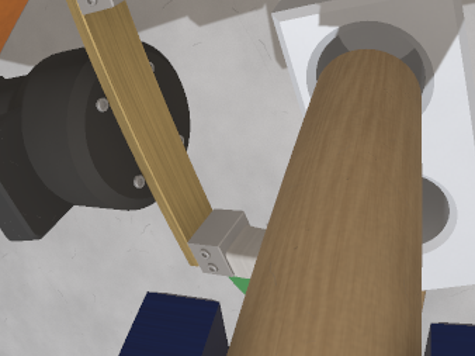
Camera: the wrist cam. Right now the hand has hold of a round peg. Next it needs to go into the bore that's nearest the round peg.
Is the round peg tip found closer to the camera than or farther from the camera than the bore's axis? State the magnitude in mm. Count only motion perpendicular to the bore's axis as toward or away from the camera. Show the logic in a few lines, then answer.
Tip at (368, 94), bore at (369, 81)
Gap along the axis ≈ 3.7 mm
Pushed straight in, it lands at (369, 86)
Its miss has a component of 5.3 px farther from the camera
Scale that way ≈ 3.93 px/mm
Offset = 5.3 / 3.93 = 1.3 mm
=> 1.3 mm farther
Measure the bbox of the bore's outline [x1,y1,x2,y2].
[315, 29, 425, 129]
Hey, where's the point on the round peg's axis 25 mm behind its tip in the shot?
(358, 155)
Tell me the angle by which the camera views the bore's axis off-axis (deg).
26
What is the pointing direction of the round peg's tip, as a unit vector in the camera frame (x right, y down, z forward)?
[0.05, -0.57, 0.82]
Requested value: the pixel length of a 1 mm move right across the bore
4.4
